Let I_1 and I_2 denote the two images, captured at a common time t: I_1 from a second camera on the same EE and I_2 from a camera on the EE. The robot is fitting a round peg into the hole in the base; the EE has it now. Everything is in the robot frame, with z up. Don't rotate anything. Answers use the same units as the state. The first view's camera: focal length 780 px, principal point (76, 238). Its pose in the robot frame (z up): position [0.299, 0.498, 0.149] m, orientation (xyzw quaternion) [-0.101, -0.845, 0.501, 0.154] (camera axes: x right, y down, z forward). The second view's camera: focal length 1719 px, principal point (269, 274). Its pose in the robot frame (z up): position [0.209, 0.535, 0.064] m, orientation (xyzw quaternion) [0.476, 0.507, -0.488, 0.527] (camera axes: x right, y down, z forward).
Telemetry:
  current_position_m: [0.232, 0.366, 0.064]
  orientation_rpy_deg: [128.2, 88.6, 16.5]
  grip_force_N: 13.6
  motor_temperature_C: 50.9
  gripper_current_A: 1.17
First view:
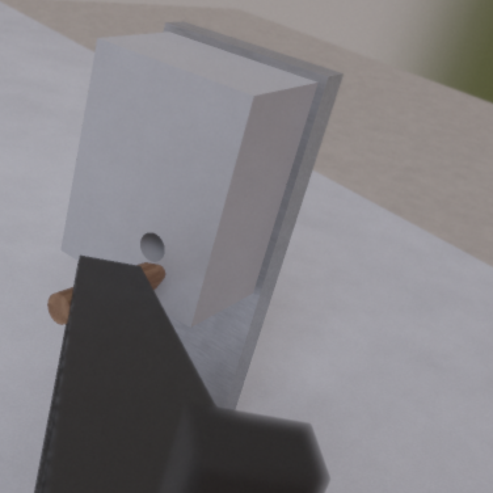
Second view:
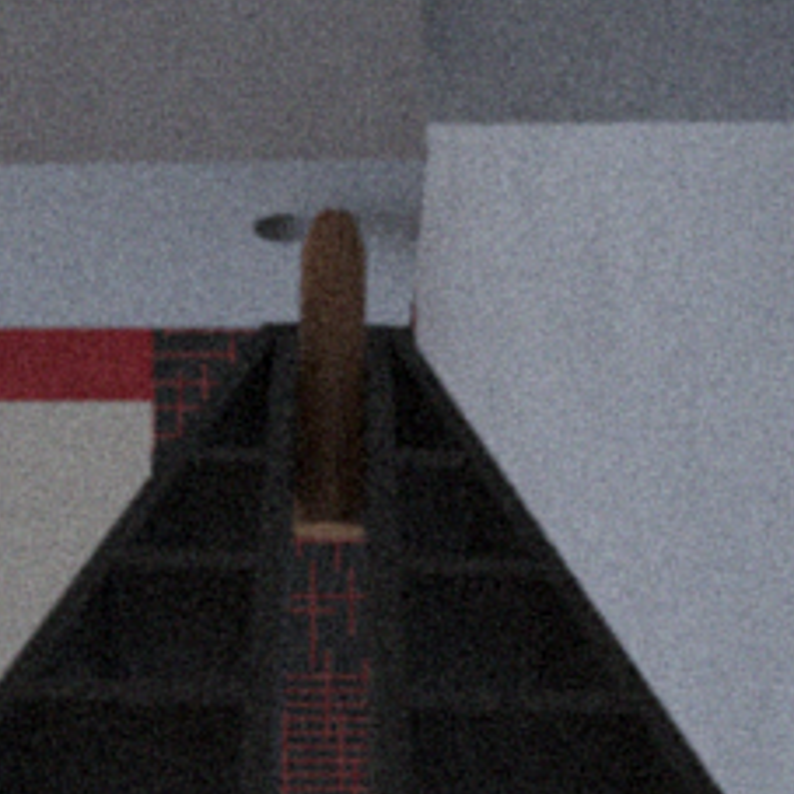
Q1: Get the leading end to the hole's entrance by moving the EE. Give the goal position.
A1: [0.233, 0.363, 0.069]
